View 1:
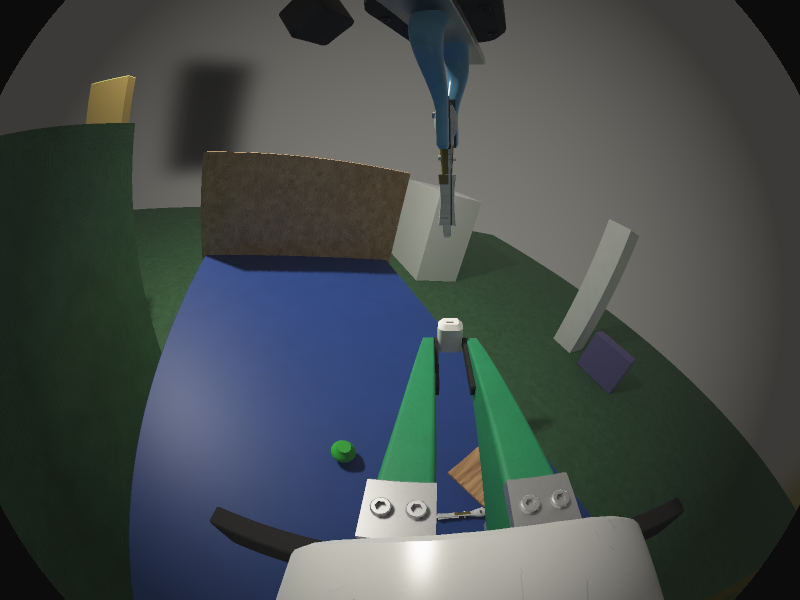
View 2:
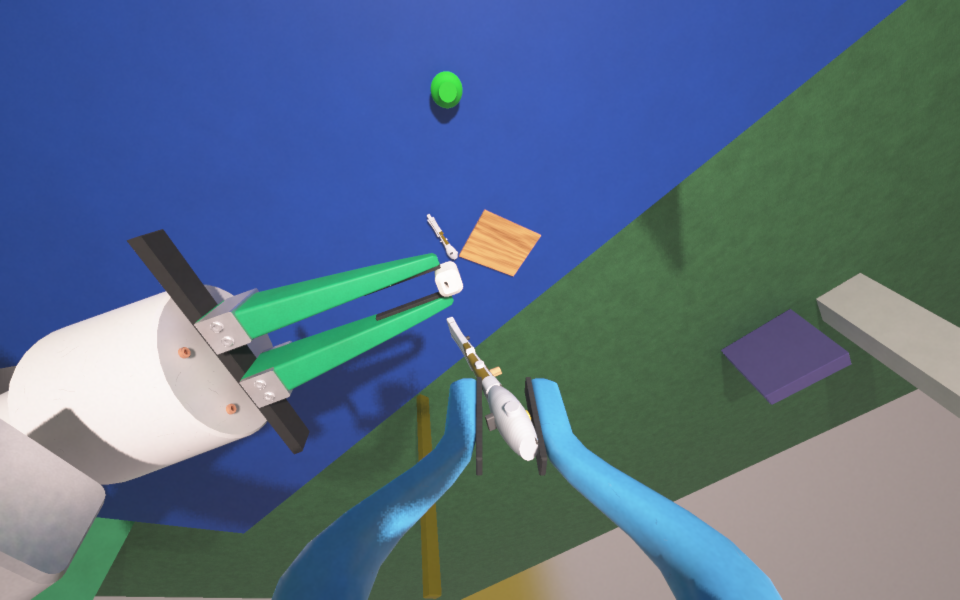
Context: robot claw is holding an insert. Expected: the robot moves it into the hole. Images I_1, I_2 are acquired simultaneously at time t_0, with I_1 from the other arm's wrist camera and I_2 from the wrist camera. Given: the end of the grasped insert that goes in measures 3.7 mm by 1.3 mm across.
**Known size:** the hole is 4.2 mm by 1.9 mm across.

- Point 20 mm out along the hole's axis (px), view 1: (451, 286)
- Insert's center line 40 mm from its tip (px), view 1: (446, 153)
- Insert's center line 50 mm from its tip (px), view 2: (498, 400)
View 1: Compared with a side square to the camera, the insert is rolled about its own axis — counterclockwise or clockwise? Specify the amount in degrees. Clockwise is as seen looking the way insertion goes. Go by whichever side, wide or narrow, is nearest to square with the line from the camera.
Unclear from this view: somewhere between 24° clockwise and 34° counterclockwise. A closer look or another angle would help.
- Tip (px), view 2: (448, 321)
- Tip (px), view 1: (446, 237)
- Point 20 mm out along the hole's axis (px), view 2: (449, 301)
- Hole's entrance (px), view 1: (449, 322)
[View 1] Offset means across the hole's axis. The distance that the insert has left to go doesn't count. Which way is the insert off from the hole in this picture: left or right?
left
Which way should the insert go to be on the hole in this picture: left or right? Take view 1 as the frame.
right
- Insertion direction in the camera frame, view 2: [-0.15, -0.39, 0.91]
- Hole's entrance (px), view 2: (446, 285)
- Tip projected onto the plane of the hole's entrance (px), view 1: (444, 323)
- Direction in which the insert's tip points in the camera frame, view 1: [0.00, 0.97, 0.23]
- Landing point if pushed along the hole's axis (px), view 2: (442, 280)
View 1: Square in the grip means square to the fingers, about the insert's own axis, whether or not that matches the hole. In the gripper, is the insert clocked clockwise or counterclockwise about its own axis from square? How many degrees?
Can't tell exactly from this view: probably between 4° counterclockwise and 38° counterclockwise. A closer look or another angle would help.
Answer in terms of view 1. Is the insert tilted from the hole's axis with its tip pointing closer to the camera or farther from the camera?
Closer
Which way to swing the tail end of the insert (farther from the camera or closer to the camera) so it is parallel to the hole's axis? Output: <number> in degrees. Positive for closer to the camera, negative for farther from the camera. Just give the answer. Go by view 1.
11
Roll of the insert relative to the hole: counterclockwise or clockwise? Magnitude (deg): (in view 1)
Unclear from this view: probably between 23° clockwise and 11° counterclockwise. A closer look or another angle would help.
